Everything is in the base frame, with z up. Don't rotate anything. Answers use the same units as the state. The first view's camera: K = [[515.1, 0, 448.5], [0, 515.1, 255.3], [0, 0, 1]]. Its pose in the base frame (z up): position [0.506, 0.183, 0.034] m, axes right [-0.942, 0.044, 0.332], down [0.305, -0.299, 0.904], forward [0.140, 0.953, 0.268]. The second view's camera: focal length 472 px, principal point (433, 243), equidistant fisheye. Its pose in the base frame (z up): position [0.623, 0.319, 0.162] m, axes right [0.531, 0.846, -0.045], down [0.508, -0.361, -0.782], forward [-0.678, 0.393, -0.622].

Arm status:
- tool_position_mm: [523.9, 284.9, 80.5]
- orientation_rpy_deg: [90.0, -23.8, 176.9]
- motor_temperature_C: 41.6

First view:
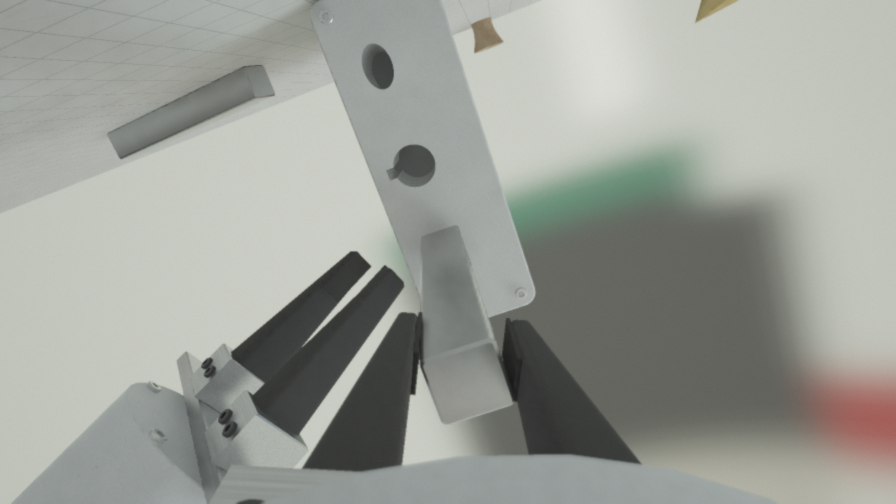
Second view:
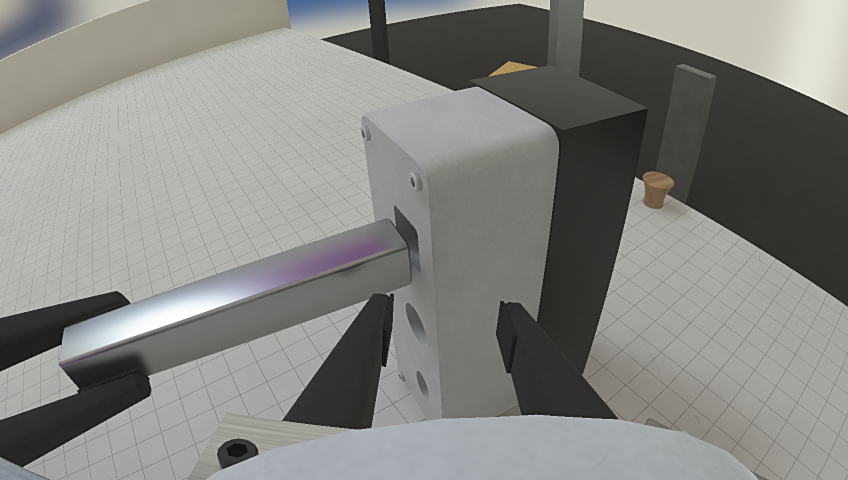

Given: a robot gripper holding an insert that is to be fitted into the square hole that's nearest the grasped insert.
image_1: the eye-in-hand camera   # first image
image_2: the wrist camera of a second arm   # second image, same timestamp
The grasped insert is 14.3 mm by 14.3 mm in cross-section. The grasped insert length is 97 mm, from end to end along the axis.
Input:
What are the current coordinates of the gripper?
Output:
[523.9, 284.9, 80.5]
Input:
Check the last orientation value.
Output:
[90.0, -23.8, 176.9]
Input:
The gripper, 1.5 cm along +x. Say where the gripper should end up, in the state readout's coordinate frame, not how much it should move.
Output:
[538.9, 284.9, 80.5]
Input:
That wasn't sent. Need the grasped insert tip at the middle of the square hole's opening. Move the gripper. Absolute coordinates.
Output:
[524.3, 286.9, 83.8]
